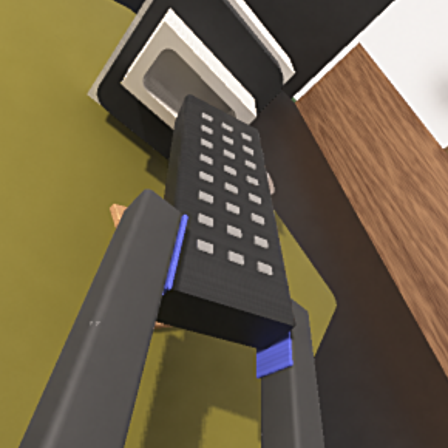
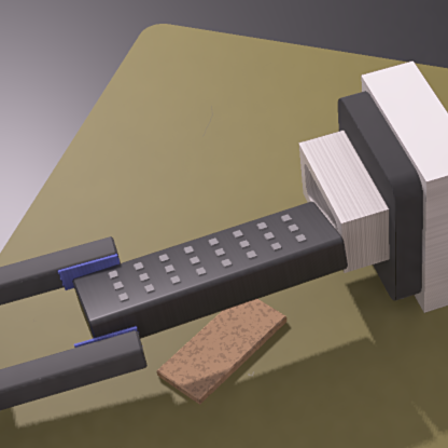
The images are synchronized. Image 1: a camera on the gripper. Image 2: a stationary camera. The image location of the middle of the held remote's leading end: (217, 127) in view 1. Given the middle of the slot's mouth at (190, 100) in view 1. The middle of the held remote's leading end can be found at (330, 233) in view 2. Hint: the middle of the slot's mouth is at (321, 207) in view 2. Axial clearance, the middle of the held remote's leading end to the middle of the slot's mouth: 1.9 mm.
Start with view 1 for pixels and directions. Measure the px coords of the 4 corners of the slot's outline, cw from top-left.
(167, 43), (240, 117), (210, 147), (138, 83)
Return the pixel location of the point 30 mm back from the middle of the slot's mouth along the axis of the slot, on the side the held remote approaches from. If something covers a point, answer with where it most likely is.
(186, 128)
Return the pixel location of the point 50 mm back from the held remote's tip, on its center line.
(219, 183)
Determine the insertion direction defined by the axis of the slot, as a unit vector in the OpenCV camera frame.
[0.02, -0.74, 0.67]
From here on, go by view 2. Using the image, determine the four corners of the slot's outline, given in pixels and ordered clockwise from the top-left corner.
(303, 159), (337, 223), (339, 256), (306, 192)
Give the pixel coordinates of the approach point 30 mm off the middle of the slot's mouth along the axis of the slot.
(261, 225)
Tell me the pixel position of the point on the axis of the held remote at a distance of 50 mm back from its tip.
(230, 267)
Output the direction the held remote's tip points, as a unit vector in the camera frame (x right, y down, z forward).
[0.92, -0.31, 0.23]
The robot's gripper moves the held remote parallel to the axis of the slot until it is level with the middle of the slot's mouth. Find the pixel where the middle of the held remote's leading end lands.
(334, 232)
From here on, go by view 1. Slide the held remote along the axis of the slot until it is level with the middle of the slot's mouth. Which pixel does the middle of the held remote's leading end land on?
(217, 125)
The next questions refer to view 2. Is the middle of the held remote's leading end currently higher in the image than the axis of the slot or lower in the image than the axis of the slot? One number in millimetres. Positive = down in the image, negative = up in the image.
13.1
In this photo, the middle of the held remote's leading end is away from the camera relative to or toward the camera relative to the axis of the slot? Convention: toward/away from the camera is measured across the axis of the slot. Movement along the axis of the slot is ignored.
toward
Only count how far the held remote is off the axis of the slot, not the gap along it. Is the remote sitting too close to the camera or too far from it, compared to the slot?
Too close
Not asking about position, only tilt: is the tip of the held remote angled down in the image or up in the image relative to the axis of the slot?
up
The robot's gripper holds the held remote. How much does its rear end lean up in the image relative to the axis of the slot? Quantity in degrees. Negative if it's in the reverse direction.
-2
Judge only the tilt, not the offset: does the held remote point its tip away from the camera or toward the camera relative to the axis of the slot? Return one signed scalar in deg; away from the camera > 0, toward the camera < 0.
1
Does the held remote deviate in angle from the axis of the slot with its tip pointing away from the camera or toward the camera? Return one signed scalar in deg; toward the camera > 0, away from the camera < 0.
-1
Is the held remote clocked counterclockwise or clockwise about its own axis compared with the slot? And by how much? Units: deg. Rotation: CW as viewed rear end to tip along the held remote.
counterclockwise, 16°
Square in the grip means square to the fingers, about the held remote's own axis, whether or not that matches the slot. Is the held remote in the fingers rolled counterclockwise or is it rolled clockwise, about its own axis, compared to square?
counterclockwise
